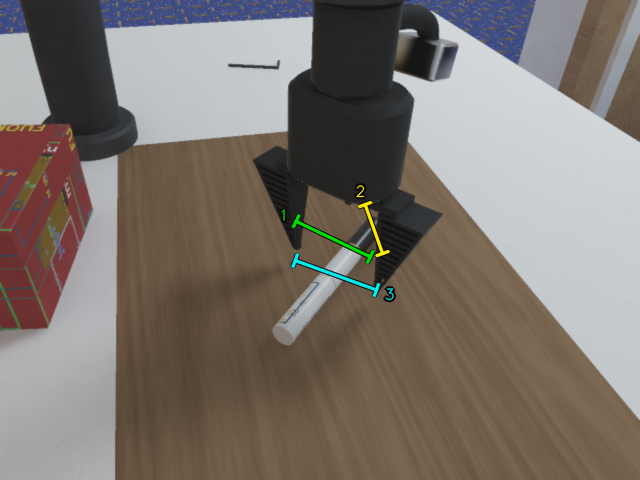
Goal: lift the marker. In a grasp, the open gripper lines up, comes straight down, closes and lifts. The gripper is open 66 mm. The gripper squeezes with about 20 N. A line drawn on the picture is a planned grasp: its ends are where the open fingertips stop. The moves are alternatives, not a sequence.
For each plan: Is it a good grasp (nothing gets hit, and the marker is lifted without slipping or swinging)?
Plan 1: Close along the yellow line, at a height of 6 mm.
No.
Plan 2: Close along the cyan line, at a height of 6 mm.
Yes.
